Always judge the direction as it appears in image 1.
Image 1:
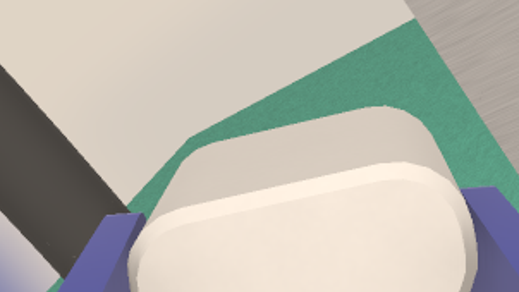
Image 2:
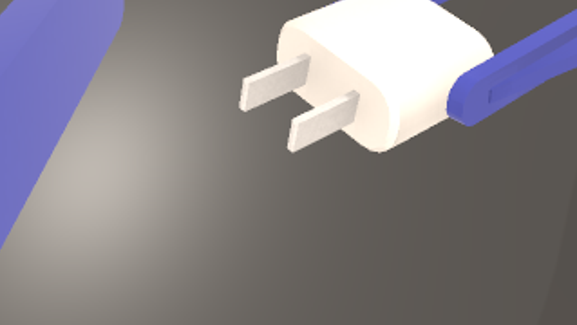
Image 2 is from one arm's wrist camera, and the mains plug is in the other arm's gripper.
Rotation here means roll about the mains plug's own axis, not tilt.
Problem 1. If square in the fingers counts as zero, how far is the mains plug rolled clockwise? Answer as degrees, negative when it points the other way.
-9.1
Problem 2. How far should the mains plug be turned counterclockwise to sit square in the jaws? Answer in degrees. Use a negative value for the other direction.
-9.1
